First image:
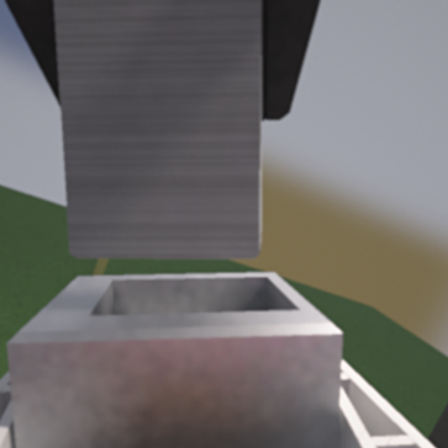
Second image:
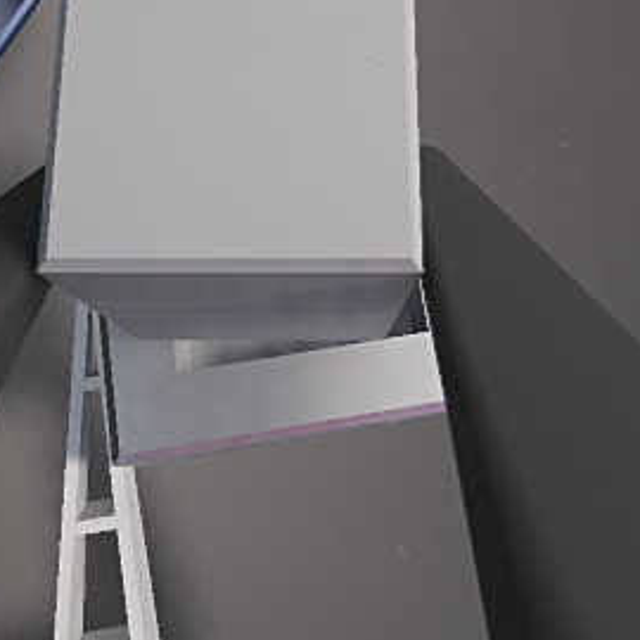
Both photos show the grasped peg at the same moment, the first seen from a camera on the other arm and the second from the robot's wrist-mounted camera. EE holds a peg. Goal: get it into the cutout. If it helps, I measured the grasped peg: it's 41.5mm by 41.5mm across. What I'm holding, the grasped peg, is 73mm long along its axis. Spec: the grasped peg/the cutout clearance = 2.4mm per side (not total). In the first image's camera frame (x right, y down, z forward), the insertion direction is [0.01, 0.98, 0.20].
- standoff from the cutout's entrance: 12 mm
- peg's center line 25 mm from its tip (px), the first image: [176, 146]
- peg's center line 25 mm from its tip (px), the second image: [256, 187]
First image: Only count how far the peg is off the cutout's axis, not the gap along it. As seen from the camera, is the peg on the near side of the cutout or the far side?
near
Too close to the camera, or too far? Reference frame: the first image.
Too close.
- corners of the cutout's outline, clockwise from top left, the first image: [112, 279], [267, 276], [300, 310], [88, 315]
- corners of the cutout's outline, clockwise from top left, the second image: [148, 129], [383, 93], [429, 331], [176, 373]
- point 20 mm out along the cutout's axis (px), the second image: [281, 203]
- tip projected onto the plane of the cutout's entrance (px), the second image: [266, 234]
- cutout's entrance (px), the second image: [284, 227]
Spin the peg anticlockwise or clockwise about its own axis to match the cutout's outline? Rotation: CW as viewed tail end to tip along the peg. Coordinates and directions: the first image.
anticlockwise
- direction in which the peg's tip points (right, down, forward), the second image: [0.00, 0.33, 0.94]
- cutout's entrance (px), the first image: [193, 292]
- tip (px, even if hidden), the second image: [263, 221]
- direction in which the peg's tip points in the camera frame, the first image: [0.01, 0.98, 0.20]
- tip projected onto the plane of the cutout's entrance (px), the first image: [179, 293]
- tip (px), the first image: [178, 248]
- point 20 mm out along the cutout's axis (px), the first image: [191, 215]
